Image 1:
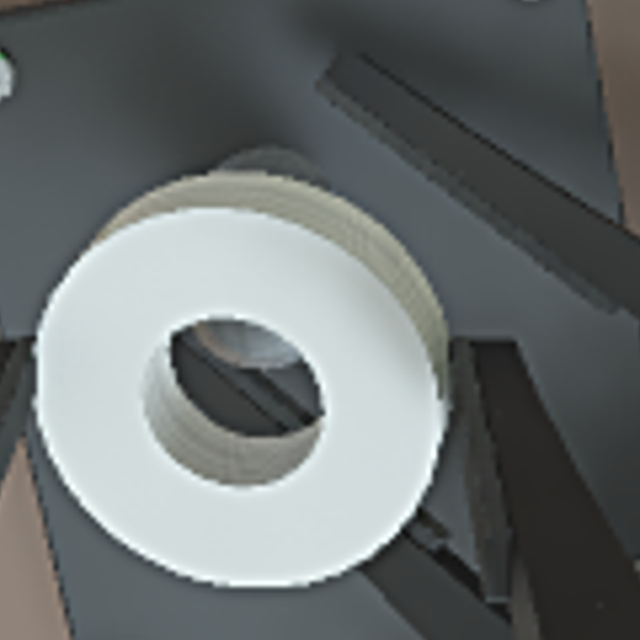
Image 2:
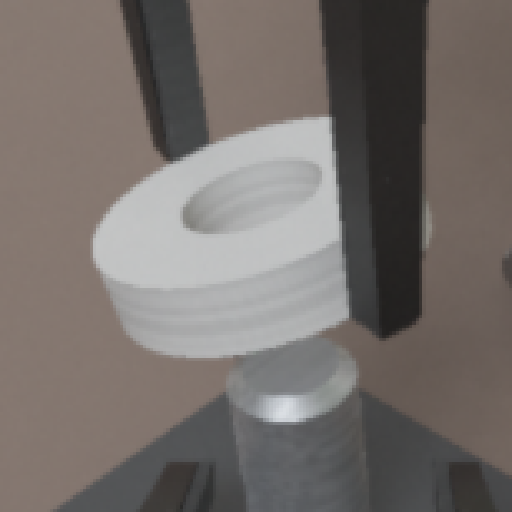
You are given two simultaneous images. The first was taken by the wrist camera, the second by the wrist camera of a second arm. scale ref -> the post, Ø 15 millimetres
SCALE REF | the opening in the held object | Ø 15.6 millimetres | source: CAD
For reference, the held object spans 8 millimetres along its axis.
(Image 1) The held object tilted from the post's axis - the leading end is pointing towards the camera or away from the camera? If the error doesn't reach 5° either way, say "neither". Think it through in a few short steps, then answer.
Leading end at (255, 358)
10 mm back along its center line: (227, 413)
If it were straight, that would be at (251, 402)
The difference has a component of 14.1 px away from the camera
At about 11.53 px/mm, that's 14.1 / 11.53 = 1.2 mm
Its tail end leans asin(1.2 / 10) = 7° that way, so its leading end points towards the camera
=> towards

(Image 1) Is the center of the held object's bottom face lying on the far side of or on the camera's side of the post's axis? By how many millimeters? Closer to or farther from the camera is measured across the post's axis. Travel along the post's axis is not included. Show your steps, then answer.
Image 1: leading end at (255, 358), post at (260, 301)
Image 2: leading end at (275, 262), post at (290, 363)
Let g be the gap along the axis, d the offset away from image 1's camera, and s the offset to the right in image 1
s ≈ 0.0 mm
In image 1 it looks 4.9 mm out along the axis: 0.33 g + 0.94 d = 4.9
In image 2 it looks 10.9 mm out along the axis: 0.77 g - 0.24 d - 0.59 s = 10.9
Solving: g = 14.2 mm, d = 0.2 mm
=> far side, 0.2 mm

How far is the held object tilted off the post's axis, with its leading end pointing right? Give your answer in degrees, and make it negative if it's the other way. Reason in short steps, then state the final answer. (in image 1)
Leading end at (255, 358)
10 mm back along its center line: (227, 413)
If it were straight, that would be at (251, 402)
The difference has a component of 22.6 px left
At about 12.19 px/mm, that's 22.6 / 12.19 = 1.9 mm
Its tail end leans asin(1.9 / 10) = 11° that way, so its leading end points right
=> 11

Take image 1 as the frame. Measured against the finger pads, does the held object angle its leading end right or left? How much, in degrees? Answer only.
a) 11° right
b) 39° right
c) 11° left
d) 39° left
a
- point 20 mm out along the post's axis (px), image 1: (253, 380)
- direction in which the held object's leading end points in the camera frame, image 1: [0.20, -0.27, 0.94]
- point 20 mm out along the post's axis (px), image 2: (271, 216)
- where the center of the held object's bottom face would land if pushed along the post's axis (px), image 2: (288, 364)
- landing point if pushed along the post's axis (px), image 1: (260, 303)

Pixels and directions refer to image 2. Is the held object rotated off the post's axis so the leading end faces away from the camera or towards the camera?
towards

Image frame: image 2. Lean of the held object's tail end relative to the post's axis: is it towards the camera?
no
